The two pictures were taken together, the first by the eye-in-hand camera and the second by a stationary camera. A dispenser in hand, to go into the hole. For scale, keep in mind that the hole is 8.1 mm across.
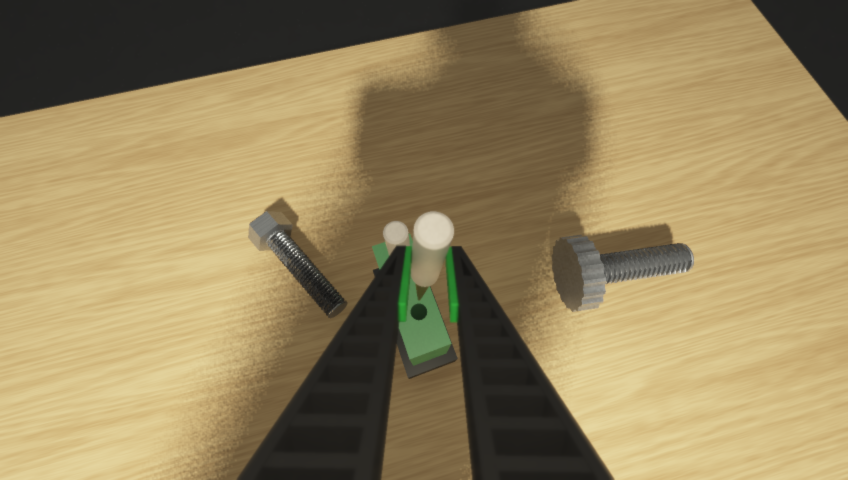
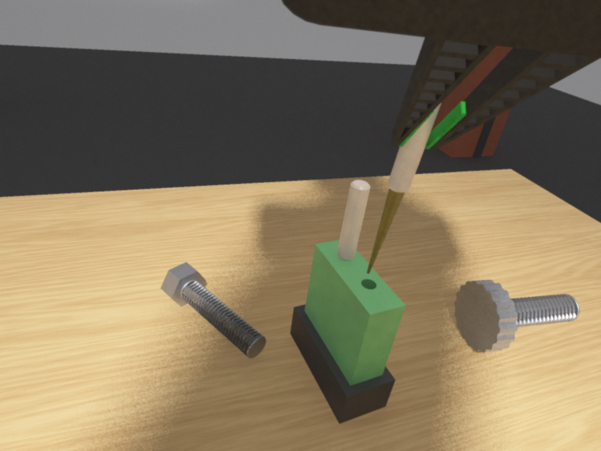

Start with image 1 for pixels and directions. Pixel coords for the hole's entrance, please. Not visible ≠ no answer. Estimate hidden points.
(418, 311)
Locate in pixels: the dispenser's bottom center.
(419, 299)
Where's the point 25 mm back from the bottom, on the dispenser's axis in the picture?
(421, 288)
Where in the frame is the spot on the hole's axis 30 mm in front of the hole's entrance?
(417, 298)
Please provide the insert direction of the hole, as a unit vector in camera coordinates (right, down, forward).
[0.01, 0.36, 0.93]
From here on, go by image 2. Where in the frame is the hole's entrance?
(368, 284)
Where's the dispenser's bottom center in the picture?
(368, 272)
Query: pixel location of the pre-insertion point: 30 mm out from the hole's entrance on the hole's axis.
(381, 236)
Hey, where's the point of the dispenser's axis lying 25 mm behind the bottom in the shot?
(381, 234)
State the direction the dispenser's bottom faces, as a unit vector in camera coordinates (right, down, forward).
[-0.17, 0.81, 0.56]
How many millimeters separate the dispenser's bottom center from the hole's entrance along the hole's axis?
3.1 mm
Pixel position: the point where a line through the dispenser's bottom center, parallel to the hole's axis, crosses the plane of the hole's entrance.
(366, 277)
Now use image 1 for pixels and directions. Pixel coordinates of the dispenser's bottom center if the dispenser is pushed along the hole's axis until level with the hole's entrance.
(419, 300)
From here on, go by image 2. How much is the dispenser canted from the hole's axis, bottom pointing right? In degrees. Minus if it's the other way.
-4
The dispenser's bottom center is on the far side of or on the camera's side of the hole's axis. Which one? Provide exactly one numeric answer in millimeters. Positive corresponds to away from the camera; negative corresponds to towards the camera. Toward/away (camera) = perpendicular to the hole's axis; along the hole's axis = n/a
5.2
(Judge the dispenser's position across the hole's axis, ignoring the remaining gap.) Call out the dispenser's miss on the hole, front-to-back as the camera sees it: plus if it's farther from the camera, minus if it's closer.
+5.2 mm
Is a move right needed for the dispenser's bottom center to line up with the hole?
yes
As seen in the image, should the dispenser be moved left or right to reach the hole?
Right
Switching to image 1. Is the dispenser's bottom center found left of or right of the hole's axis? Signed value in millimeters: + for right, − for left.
0.2
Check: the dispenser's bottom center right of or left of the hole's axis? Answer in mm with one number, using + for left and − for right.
-0.2
